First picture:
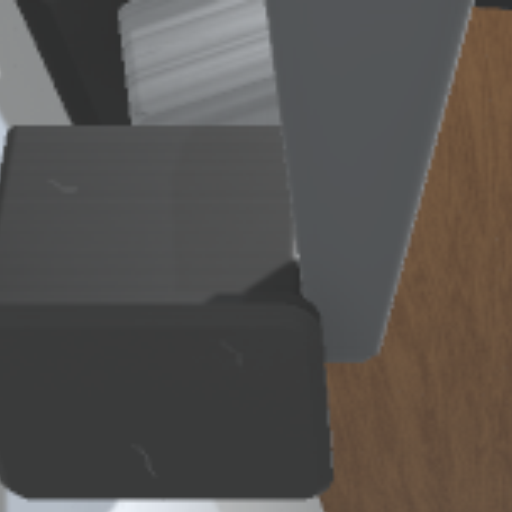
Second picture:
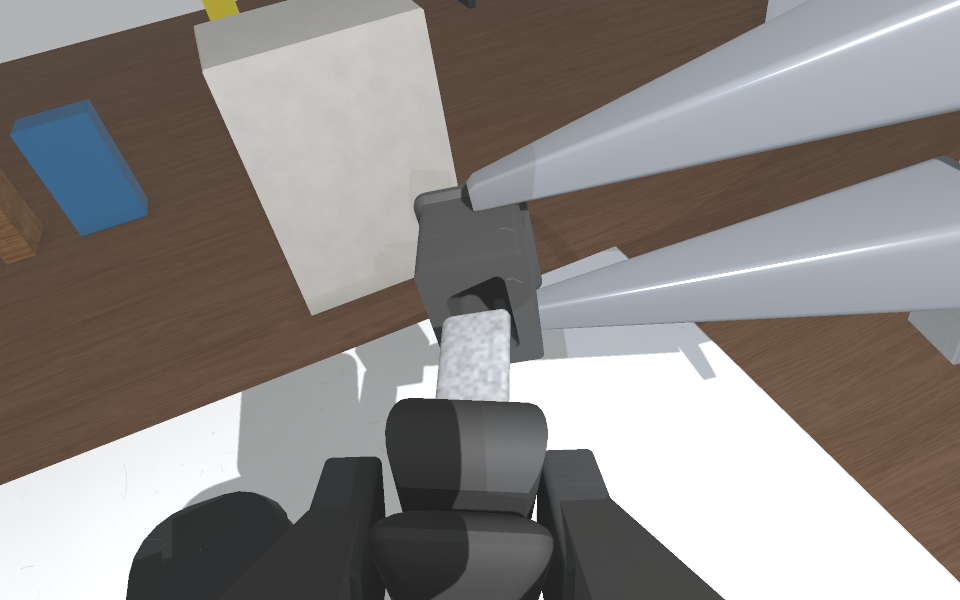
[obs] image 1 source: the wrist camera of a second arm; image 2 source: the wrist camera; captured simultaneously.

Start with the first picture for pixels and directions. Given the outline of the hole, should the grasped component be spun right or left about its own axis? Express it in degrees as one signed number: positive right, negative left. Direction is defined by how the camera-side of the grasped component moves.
+13
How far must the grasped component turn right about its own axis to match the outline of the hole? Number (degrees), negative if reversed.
+13
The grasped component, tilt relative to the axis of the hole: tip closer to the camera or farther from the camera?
Closer
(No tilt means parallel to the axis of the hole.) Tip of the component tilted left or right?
Right
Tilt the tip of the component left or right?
Left
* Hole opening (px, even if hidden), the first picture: (172, 218)
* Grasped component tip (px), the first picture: (239, 141)
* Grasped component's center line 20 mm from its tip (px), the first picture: (218, 25)
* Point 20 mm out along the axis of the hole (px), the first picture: (189, 72)
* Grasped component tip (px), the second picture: (476, 338)
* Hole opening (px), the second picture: (482, 318)
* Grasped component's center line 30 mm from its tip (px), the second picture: (466, 522)
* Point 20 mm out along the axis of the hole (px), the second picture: (484, 404)
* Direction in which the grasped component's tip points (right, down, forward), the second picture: [0.04, -0.79, 0.61]
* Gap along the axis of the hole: 10.4 mm
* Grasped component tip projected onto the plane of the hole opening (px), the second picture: (475, 296)
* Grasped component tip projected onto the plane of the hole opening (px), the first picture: (232, 219)
